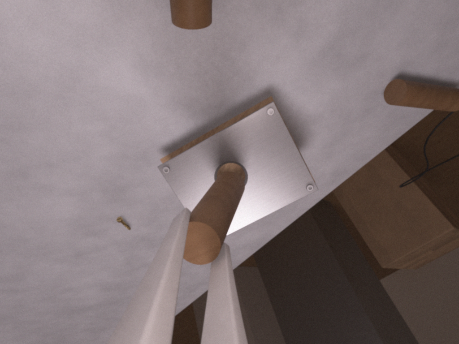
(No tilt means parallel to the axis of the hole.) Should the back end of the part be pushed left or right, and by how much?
Right, 9°
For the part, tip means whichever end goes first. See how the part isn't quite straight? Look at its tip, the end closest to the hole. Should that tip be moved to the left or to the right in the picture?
Left
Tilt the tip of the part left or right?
Left
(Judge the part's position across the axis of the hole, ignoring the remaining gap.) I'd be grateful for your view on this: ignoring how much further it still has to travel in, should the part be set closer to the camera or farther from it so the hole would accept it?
closer
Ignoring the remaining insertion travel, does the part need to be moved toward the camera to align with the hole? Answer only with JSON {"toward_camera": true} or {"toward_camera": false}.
{"toward_camera": true}
